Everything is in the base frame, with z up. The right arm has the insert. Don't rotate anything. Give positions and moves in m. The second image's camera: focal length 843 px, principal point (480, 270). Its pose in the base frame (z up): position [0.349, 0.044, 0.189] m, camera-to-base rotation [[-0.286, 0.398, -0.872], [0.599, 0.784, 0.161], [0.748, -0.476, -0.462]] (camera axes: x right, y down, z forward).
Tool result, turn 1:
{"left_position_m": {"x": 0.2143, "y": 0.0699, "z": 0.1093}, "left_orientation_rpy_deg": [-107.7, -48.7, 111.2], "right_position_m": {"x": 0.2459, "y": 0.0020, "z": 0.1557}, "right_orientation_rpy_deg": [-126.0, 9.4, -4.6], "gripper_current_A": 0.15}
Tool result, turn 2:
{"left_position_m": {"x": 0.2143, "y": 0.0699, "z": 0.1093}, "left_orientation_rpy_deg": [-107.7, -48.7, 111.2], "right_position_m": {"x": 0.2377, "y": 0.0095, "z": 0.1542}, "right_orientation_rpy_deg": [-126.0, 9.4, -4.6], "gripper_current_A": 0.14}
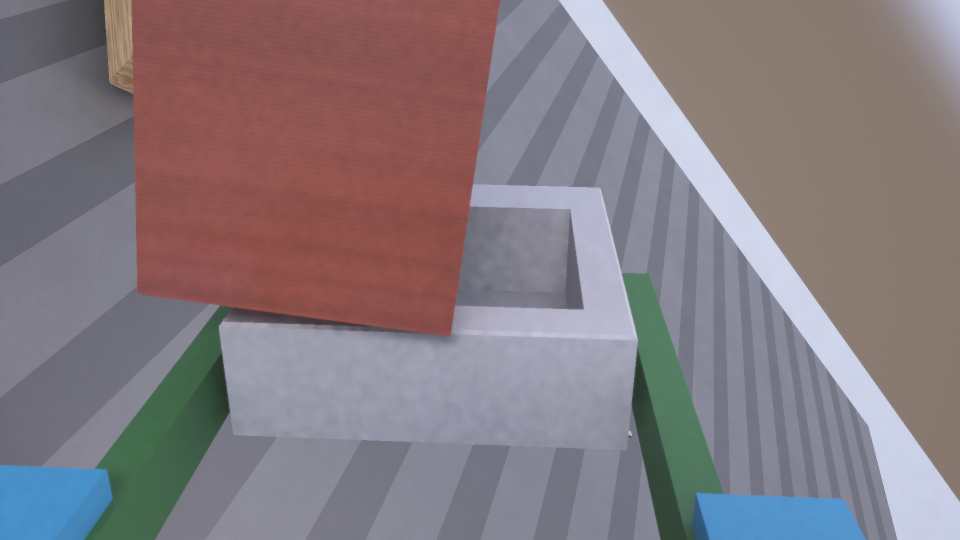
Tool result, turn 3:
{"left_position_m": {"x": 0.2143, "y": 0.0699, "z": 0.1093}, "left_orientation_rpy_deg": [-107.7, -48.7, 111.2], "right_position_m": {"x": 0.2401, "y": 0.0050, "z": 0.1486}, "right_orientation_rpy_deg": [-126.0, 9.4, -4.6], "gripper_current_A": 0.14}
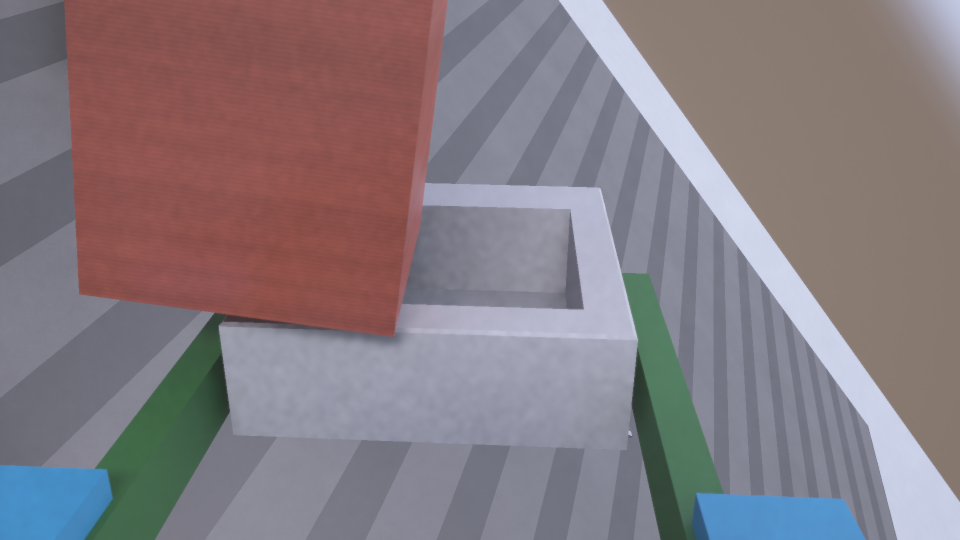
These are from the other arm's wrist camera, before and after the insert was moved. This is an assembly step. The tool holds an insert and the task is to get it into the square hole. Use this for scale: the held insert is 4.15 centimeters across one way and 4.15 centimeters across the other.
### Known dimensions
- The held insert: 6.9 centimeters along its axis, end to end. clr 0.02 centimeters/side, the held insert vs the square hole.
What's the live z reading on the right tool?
0.1486
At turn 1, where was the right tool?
{"x": 0.2459, "y": 0.0020, "z": 0.1557}
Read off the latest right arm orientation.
[-126.0, 9.4, -4.6]
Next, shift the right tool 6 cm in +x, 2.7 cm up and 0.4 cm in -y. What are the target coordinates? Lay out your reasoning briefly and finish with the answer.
Now at {"x": 0.2401, "y": 0.0050, "z": 0.1486}
Move by {"x": 0.0600, "y": -0.0040, "z": 0.0270}
x: 0.2401 + 0.0600 = 0.3001
y: 0.0050 - 0.0040 = 0.0010
z: 0.1486 + 0.0270 = 0.1756
So: {"x": 0.3001, "y": 0.0010, "z": 0.1756}
